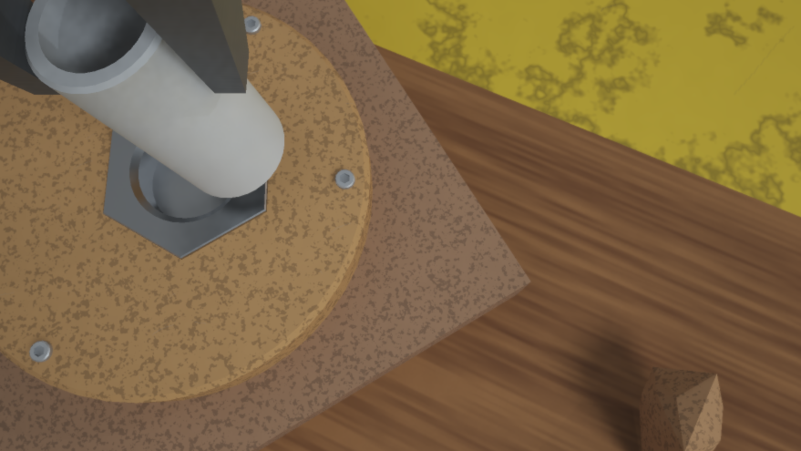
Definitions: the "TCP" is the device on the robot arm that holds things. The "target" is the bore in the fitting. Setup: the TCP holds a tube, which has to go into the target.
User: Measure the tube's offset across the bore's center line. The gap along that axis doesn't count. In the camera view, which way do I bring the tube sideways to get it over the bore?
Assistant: To the left
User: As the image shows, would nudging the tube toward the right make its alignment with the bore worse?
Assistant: Yes
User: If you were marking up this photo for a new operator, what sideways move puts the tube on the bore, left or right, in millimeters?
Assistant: Left, 16.9 mm
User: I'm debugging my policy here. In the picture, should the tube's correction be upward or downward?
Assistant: Downward
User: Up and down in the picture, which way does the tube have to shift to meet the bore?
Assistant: Down
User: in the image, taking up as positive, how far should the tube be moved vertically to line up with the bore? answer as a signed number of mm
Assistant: -2.6 mm
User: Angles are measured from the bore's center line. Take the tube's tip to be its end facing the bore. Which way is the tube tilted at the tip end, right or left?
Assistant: Right
